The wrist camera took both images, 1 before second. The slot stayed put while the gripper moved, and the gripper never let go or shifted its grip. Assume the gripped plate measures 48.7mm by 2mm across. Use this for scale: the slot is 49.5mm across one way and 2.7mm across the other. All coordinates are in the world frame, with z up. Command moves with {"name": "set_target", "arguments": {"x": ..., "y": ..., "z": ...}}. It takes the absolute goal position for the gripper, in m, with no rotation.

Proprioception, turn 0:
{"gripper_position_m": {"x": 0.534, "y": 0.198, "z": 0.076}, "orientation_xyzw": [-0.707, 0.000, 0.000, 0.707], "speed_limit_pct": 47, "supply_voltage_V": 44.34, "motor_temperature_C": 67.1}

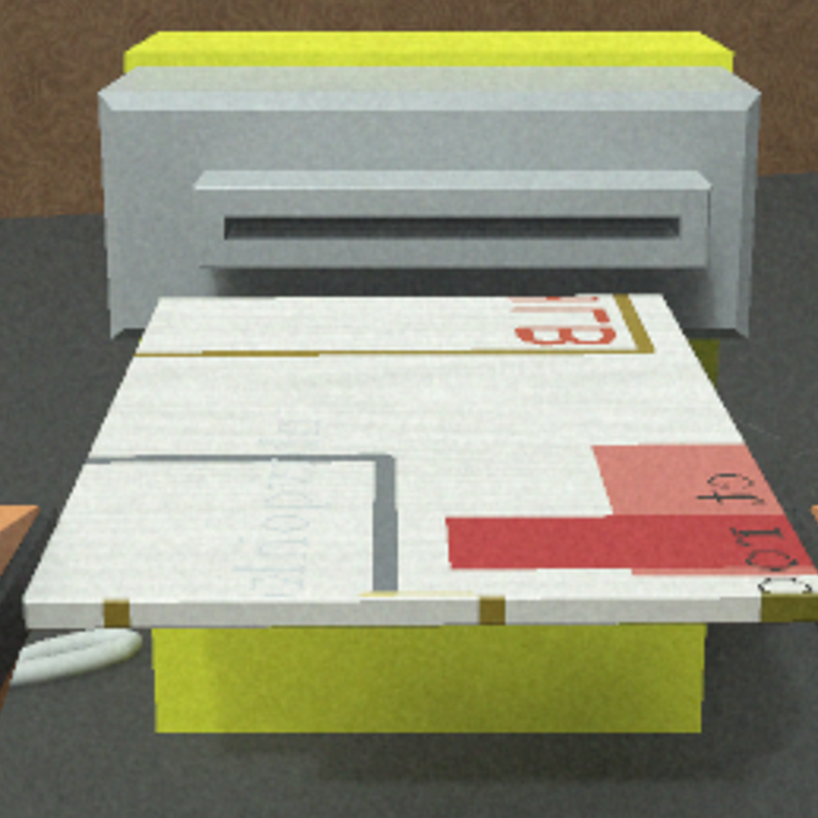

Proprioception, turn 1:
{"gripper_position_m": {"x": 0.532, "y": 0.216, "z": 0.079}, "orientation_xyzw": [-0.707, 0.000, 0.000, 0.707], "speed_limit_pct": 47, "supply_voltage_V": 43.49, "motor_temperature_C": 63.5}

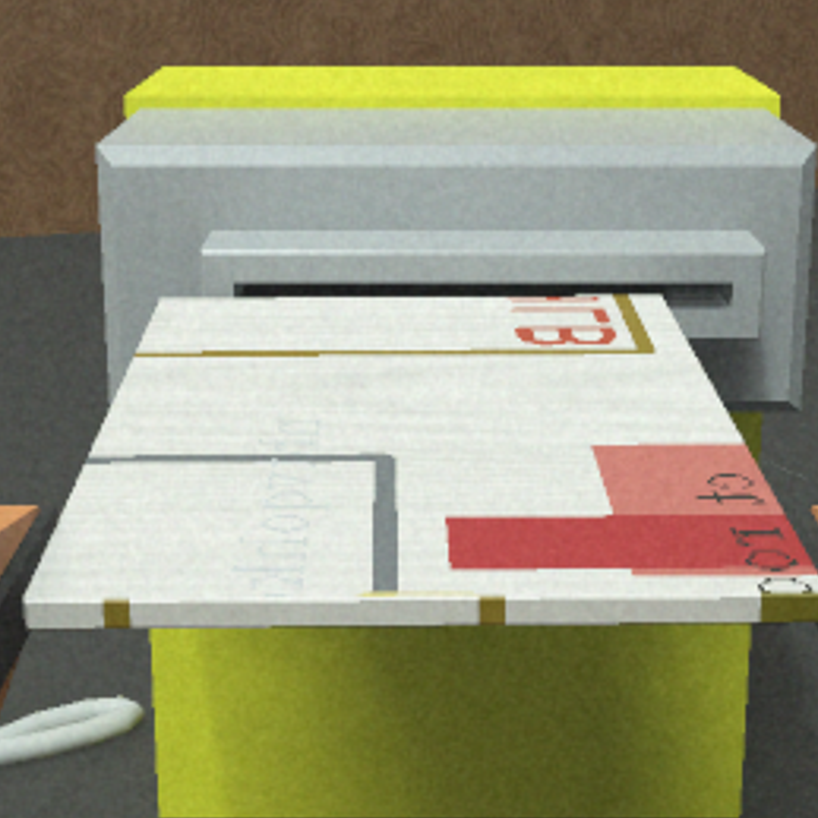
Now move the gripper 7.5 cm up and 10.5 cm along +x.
{"name": "set_target", "arguments": {"x": 0.637, "y": 0.216, "z": 0.154}}
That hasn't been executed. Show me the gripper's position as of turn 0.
{"x": 0.534, "y": 0.198, "z": 0.076}
